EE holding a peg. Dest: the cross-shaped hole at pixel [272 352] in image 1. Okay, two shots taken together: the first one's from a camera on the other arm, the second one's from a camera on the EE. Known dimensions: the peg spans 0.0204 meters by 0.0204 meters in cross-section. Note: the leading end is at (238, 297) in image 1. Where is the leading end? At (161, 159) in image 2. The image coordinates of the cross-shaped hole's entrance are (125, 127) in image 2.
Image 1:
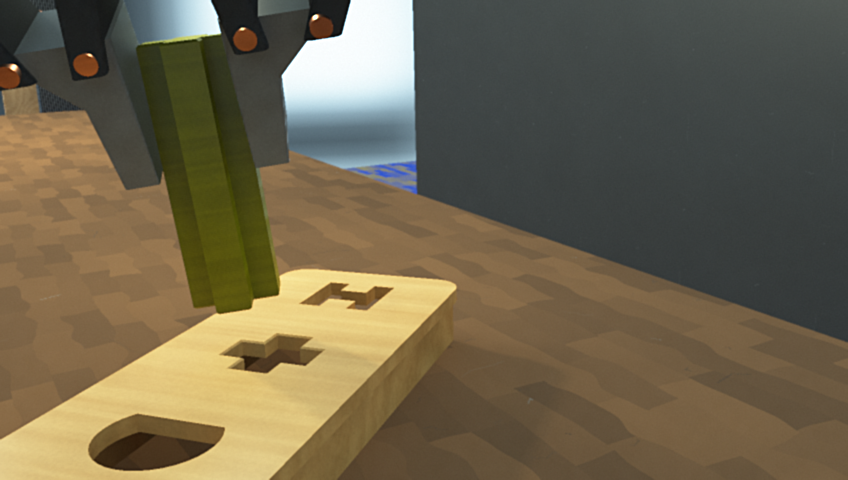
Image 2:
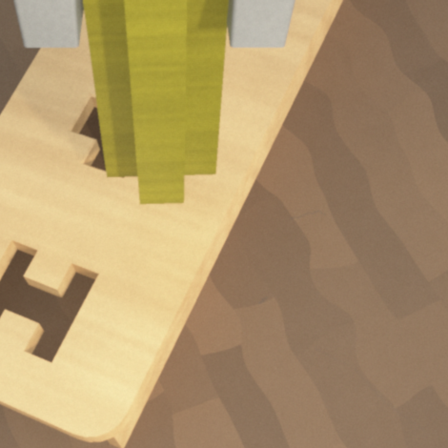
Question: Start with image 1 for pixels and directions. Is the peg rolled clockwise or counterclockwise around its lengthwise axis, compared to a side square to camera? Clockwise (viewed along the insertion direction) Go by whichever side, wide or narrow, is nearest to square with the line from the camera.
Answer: clockwise

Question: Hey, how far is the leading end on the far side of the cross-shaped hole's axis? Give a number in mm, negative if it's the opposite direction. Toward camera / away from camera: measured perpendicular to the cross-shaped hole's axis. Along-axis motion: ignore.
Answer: 15.5

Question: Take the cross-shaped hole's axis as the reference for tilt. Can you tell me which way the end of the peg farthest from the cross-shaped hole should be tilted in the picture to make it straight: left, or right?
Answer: Right

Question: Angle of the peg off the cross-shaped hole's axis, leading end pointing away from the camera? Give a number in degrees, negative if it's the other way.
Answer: 2

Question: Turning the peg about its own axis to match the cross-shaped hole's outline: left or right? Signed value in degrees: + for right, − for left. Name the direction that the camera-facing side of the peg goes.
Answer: -27

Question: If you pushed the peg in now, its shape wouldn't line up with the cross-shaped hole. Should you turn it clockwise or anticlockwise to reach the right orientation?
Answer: Turn it clockwise.
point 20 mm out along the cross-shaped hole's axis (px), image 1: (265, 268)
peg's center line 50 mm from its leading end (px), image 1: (196, 92)
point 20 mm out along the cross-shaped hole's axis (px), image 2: (108, 60)
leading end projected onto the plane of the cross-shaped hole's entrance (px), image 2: (166, 185)
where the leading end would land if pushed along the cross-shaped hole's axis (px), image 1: (241, 331)
